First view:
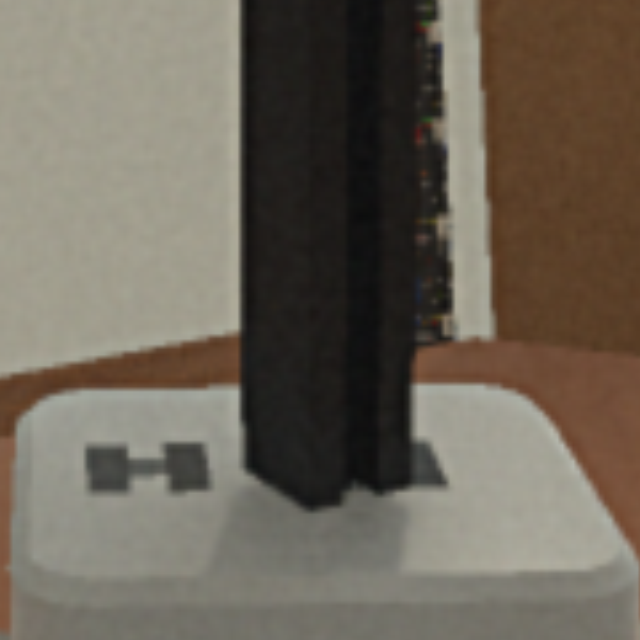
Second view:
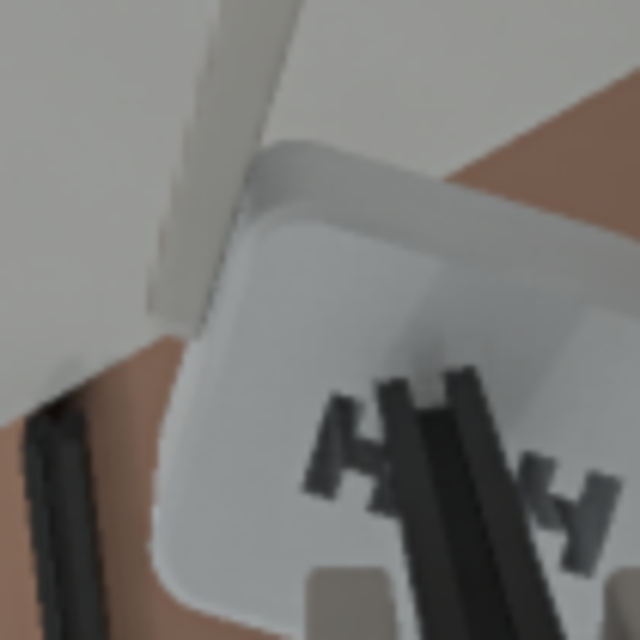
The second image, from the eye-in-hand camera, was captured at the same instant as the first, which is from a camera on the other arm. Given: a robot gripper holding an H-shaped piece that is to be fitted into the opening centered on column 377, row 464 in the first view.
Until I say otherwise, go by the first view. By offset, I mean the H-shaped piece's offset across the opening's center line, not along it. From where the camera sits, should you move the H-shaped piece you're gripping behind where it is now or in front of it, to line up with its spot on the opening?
Behind
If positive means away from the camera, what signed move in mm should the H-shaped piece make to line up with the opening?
+5.4 mm
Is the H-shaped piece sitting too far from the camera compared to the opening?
No
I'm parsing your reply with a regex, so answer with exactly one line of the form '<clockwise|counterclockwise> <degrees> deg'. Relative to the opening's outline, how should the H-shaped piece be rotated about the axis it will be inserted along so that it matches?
clockwise 27 deg
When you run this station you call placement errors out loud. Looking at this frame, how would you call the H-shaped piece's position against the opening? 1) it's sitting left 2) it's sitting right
1
